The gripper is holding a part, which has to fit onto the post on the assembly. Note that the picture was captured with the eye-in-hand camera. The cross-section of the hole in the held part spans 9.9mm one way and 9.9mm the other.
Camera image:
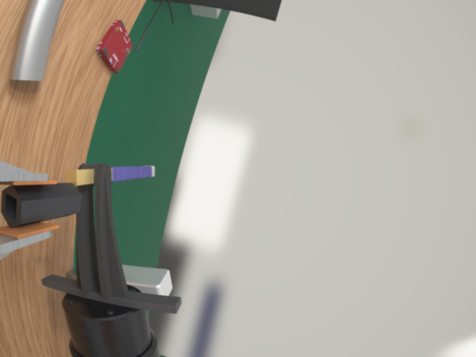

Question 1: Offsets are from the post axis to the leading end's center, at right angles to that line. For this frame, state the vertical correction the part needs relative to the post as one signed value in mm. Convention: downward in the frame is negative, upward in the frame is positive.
+12.6 mm
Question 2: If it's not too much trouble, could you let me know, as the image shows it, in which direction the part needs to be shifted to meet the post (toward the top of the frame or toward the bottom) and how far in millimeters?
Toward the top of the frame, 12.6 mm
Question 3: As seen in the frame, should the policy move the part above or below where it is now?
Above
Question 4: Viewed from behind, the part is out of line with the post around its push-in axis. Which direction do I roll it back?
Counterclockwise
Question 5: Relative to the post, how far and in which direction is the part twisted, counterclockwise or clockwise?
It's twisted 13° clockwise.
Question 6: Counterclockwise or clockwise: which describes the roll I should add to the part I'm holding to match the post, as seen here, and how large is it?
Counterclockwise, 13°.
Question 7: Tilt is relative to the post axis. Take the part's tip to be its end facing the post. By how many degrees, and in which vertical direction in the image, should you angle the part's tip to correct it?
3° up
